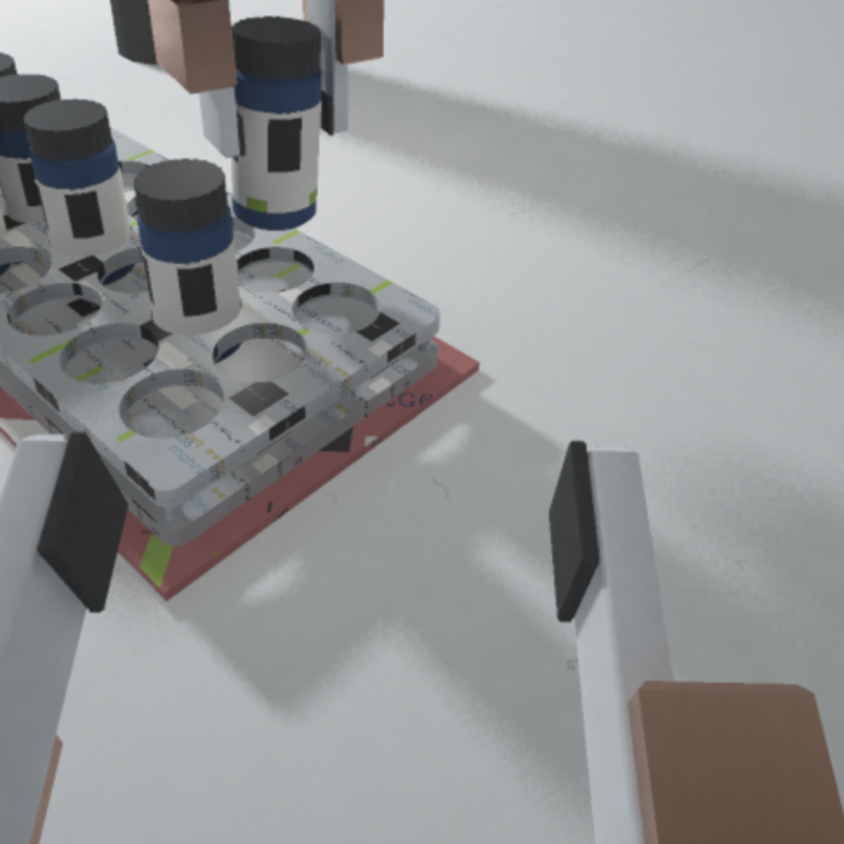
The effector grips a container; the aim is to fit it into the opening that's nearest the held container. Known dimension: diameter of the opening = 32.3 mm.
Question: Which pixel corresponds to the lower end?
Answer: (274, 213)

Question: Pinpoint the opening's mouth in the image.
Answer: (272, 269)

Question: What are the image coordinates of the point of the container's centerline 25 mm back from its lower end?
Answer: (275, 151)

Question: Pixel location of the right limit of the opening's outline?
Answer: (314, 266)

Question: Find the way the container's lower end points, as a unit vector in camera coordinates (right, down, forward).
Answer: [-0.09, 0.84, 0.53]

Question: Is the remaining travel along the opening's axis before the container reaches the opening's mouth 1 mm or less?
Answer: no

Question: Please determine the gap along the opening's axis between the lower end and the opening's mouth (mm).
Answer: 24

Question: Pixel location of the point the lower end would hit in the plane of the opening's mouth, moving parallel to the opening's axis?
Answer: (278, 267)

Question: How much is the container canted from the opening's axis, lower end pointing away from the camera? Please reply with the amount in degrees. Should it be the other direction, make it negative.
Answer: -1

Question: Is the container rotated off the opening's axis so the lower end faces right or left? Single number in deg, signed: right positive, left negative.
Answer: -4

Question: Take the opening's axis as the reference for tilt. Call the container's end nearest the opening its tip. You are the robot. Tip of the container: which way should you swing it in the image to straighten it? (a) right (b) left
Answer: a
